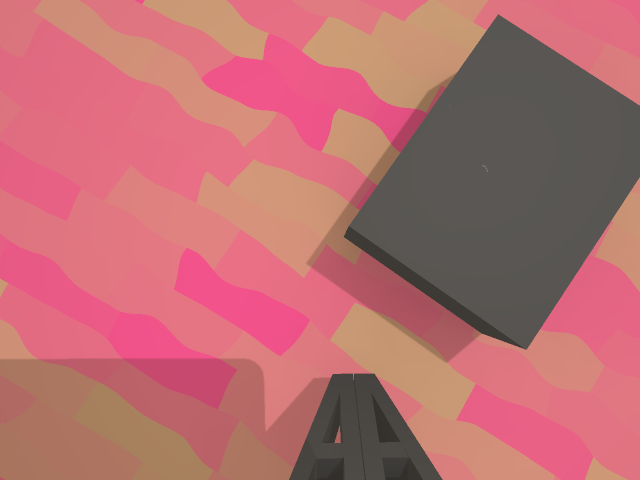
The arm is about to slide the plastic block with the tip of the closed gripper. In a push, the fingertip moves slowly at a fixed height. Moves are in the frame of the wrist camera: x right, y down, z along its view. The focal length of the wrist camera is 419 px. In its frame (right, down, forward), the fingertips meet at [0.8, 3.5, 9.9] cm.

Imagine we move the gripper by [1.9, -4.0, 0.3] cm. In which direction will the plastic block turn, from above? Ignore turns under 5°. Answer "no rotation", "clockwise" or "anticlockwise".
clockwise
